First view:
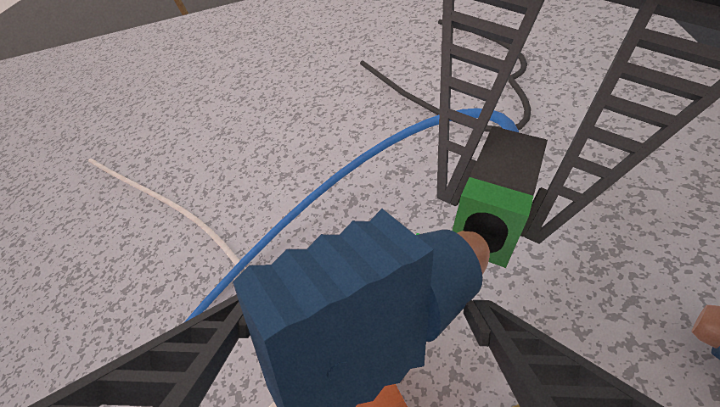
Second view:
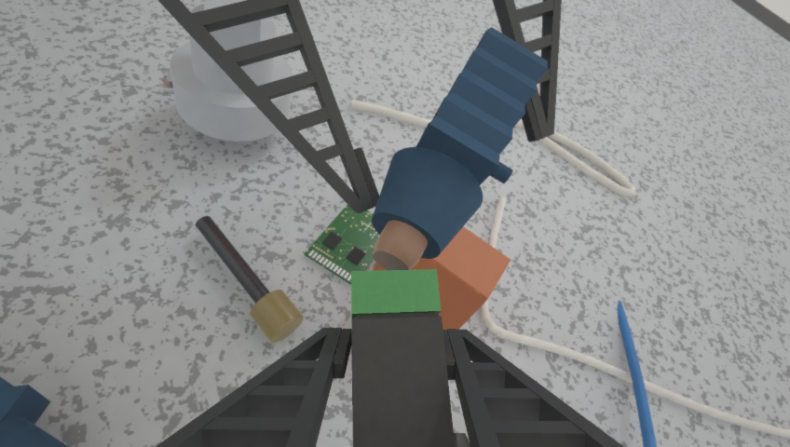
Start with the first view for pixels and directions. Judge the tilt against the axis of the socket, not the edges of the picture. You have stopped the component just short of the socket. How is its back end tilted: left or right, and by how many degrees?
Left, 31°
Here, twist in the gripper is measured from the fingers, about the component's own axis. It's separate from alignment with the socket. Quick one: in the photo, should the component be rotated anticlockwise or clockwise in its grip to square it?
It should be rotated clockwise in its grip.
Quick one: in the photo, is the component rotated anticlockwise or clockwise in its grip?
It's rotated anticlockwise in its grip.
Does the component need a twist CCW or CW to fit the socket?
It needs a 9° twist CW.
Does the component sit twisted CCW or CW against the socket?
It sits twisted 9° CCW.
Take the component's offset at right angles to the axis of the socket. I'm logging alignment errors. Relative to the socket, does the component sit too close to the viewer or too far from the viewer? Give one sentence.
It sits too far from the viewer.
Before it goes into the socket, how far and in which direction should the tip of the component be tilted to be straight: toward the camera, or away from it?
2° toward the camera
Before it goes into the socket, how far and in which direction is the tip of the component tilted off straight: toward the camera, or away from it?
2° away from the camera
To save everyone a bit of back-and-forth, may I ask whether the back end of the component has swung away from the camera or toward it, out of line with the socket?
Toward
